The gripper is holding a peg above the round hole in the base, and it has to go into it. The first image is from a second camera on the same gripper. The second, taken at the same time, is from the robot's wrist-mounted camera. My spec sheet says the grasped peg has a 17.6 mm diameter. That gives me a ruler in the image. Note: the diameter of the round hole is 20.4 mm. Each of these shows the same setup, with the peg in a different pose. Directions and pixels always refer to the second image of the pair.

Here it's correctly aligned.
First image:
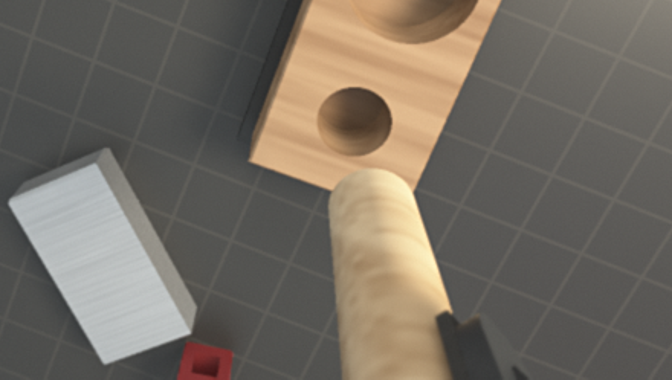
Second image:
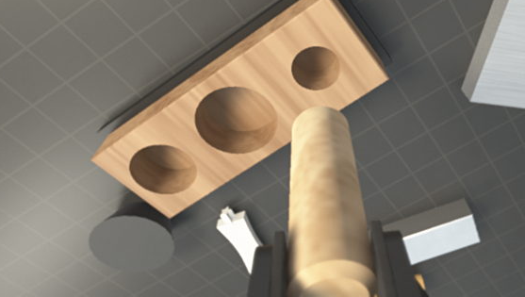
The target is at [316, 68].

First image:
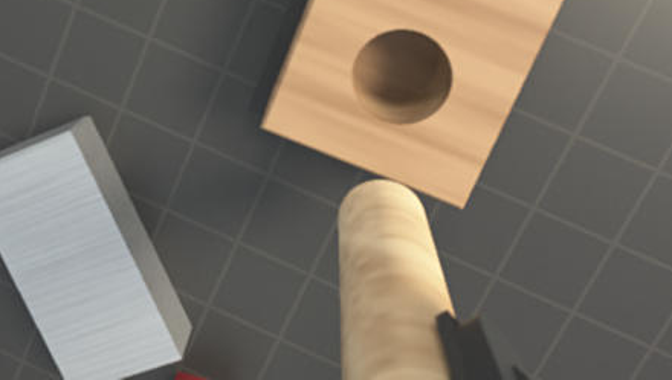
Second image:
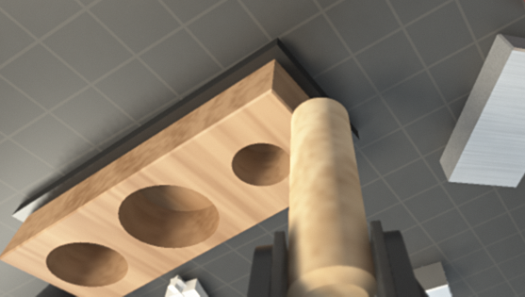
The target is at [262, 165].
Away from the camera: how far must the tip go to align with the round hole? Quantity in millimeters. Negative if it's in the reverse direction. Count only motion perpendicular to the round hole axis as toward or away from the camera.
23
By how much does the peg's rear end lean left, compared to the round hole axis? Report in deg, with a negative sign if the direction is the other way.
0
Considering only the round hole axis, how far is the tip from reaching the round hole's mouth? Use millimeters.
3 mm

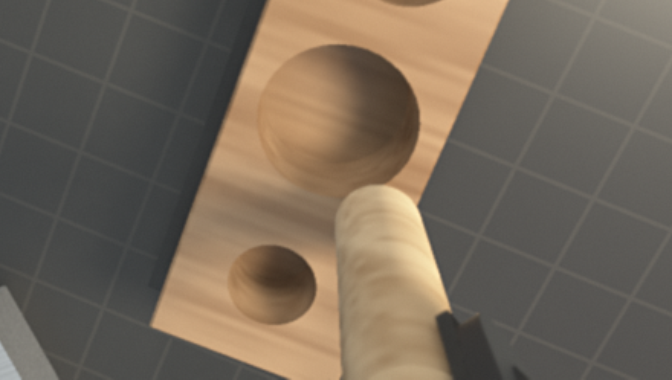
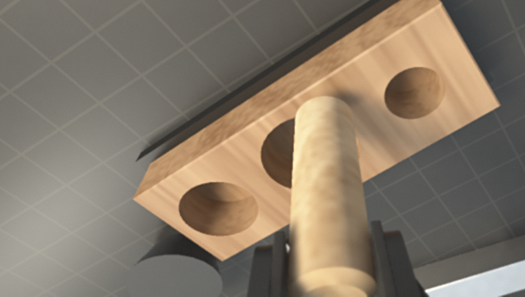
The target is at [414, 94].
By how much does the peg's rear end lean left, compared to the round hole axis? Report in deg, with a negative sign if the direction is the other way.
2
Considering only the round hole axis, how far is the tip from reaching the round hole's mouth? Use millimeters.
5 mm

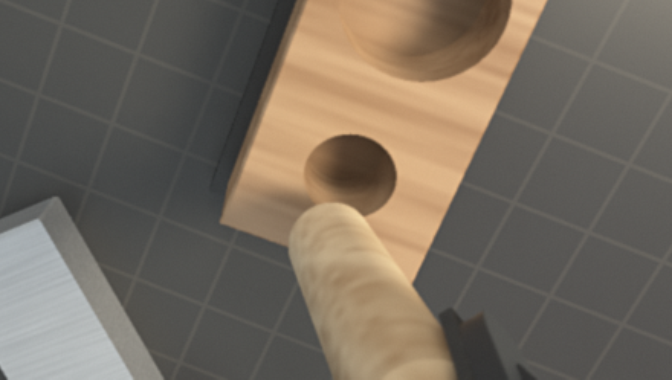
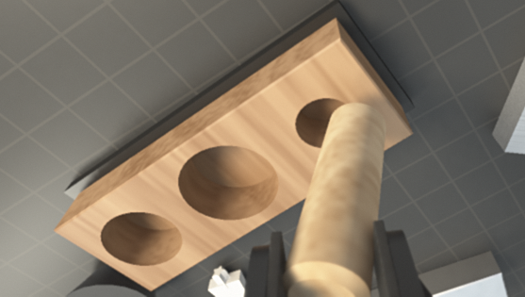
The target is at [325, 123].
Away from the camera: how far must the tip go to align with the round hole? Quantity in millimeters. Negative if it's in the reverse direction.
4
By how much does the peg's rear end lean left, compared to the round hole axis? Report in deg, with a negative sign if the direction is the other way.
14
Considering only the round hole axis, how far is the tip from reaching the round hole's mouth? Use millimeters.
8 mm
